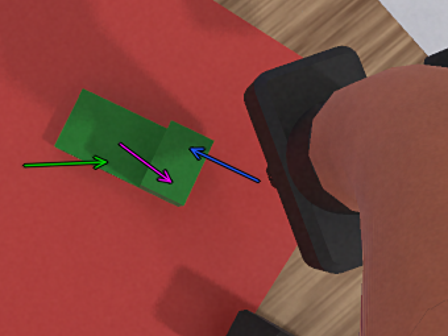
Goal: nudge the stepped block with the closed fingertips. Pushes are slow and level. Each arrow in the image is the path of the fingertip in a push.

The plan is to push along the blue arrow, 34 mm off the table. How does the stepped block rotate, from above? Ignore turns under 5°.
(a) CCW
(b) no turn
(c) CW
a
